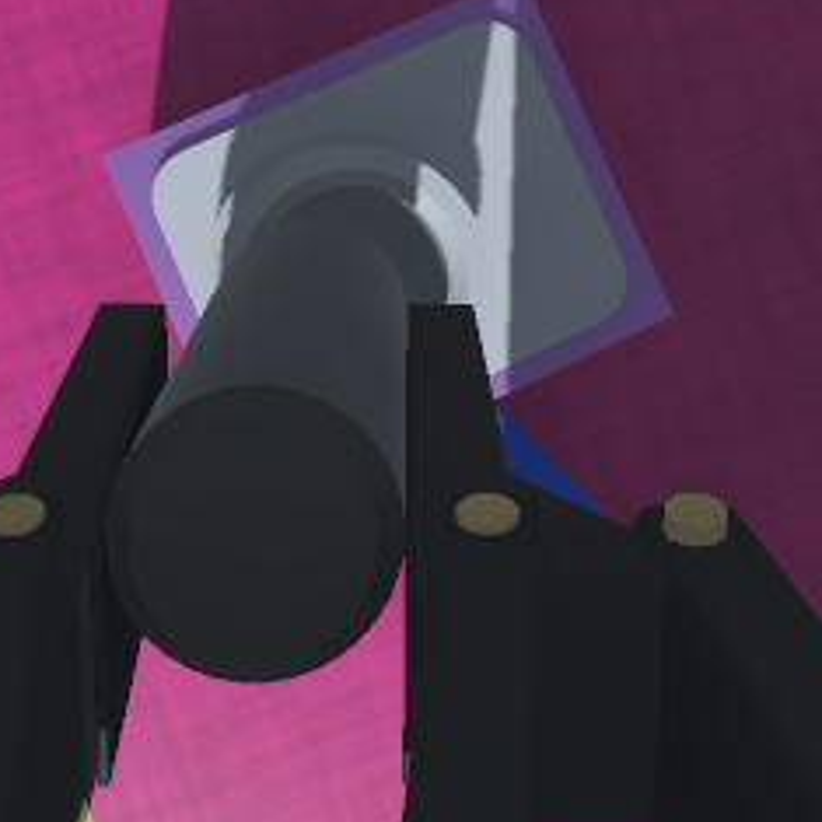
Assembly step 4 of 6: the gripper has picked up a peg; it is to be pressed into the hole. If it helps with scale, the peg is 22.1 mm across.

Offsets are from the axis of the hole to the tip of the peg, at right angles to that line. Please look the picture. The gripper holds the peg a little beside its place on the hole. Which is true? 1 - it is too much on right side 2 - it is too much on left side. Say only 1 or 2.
2
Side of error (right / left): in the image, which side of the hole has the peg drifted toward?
Left
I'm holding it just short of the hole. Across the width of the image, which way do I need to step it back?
To the right.
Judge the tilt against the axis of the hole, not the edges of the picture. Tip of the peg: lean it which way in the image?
Left
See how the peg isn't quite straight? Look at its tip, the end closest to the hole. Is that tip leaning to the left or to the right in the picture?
Right
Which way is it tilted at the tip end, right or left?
right
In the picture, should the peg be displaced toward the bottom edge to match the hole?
No
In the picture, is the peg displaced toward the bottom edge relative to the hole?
Yes
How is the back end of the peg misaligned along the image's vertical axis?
Tilted down
